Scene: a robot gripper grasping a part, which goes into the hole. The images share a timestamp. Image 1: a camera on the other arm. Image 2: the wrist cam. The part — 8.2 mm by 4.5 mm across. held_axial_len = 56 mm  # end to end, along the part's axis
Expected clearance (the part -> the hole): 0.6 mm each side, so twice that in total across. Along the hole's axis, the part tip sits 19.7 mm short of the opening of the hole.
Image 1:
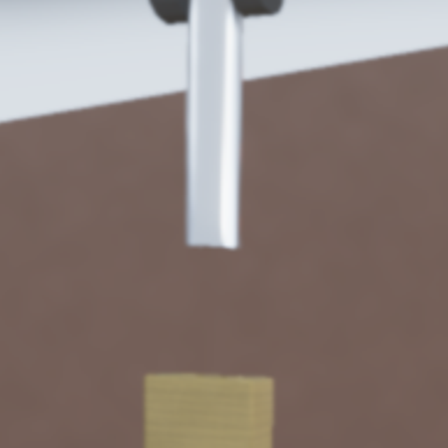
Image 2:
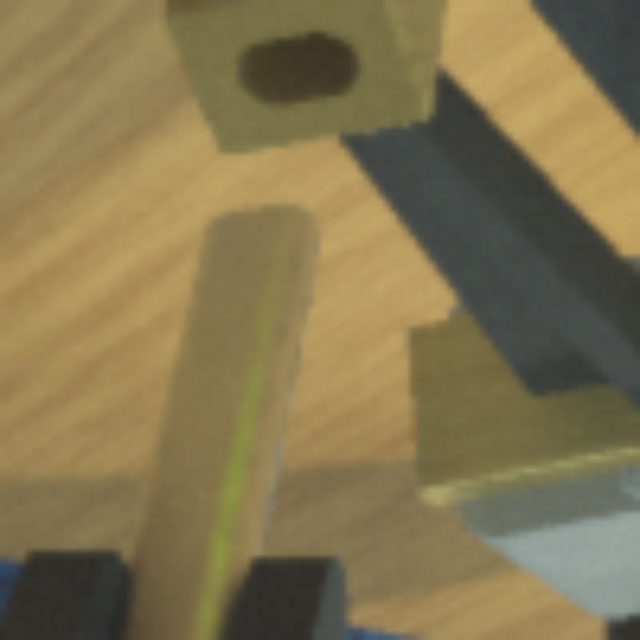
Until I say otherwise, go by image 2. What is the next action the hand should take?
It's lined up and straight, so guide it straight in.
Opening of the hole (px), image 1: (210, 376)
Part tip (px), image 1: (212, 246)
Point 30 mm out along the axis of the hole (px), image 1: (213, 177)
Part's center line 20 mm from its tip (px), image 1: (214, 110)
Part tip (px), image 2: (263, 234)
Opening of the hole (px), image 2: (298, 69)
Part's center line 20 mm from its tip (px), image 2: (222, 428)
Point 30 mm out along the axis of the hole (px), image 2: (242, 330)
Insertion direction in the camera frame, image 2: [-0.02, -0.71, 0.71]
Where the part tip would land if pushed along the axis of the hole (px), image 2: (298, 69)
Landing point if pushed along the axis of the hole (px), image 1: (211, 376)
